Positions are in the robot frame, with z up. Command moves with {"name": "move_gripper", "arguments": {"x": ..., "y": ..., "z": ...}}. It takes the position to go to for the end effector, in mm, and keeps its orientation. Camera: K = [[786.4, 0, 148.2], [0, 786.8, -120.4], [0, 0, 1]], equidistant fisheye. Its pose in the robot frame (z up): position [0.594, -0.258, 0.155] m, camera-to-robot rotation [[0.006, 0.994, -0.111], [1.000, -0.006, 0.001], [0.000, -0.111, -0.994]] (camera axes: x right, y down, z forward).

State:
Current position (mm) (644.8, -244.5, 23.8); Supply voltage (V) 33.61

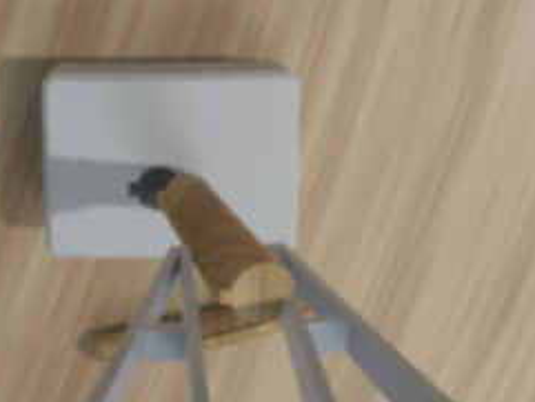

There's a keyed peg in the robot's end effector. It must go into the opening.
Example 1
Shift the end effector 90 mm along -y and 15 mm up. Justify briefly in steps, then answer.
Now at (644.8, -244.5, 23.8)
Move by (0.0, -90.0, 15.0)
x: 644.8 + 0.0 = 644.8
y: -244.5 - 90.0 = -334.5
z: 23.8 + 15.0 = 38.8
Answer: {"name": "move_gripper", "arguments": {"x": 644.8, "y": -334.5, "z": 38.8}}

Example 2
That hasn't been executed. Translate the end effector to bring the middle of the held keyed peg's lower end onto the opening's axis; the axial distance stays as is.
{"name": "move_gripper", "arguments": {"x": 644.9, "y": -250.3, "z": 23.8}}

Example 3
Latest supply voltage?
33.61 V
